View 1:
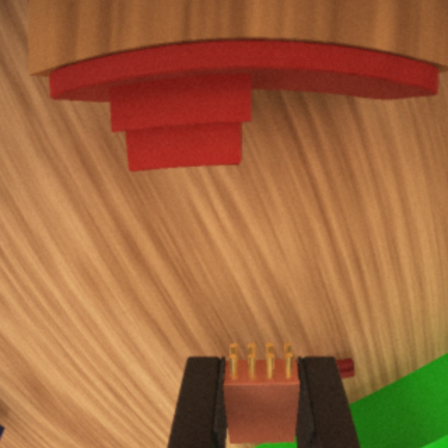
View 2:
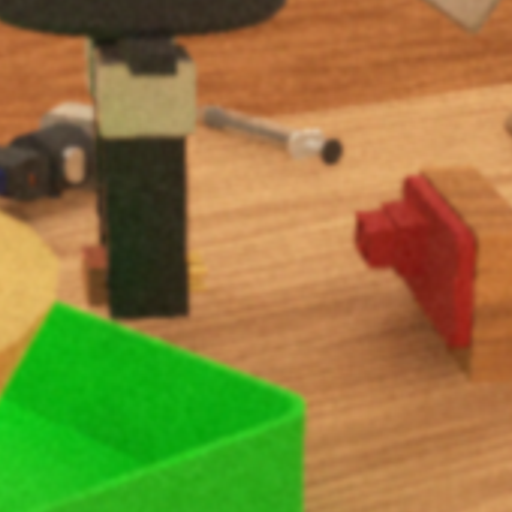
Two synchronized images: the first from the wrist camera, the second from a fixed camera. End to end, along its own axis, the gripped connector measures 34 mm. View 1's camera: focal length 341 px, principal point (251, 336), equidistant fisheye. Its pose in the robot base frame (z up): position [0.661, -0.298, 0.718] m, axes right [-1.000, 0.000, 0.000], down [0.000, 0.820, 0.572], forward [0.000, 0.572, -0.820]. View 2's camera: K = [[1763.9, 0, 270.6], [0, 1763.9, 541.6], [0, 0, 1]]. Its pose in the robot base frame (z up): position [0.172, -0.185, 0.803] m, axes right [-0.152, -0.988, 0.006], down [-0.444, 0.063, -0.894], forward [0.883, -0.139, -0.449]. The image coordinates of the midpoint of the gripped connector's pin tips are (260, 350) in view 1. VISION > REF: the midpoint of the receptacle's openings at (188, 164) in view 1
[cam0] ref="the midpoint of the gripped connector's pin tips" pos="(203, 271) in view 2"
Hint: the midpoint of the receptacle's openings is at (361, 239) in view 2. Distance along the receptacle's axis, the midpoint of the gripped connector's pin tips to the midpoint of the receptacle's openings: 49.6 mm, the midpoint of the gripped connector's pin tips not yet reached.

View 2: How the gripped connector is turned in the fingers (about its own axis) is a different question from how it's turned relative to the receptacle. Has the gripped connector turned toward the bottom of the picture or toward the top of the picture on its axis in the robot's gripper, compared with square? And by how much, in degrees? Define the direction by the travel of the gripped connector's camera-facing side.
0°
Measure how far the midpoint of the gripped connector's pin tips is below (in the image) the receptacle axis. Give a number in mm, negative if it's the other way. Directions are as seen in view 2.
7
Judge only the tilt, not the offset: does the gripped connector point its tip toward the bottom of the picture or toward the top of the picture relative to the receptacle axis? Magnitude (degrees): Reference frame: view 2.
0°
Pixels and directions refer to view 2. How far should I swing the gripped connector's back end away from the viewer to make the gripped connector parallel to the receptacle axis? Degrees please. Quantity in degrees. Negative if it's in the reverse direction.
2
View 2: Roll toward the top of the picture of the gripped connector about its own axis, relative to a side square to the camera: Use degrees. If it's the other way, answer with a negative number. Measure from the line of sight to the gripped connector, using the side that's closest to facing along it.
-18
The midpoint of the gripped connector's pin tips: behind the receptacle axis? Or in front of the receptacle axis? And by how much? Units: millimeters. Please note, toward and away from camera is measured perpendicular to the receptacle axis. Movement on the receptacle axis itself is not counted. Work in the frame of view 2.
In front, 14 mm
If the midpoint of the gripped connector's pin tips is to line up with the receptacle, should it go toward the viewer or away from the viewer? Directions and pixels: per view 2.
Away
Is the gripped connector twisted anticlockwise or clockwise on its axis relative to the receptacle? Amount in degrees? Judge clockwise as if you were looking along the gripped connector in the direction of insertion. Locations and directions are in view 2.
0°
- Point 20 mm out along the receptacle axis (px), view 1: (193, 252)
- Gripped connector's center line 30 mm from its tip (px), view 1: (261, 422)
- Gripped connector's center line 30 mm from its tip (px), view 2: (99, 275)
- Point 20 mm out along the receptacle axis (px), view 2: (295, 242)
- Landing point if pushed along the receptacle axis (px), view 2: (371, 264)
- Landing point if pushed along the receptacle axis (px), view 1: (263, 161)
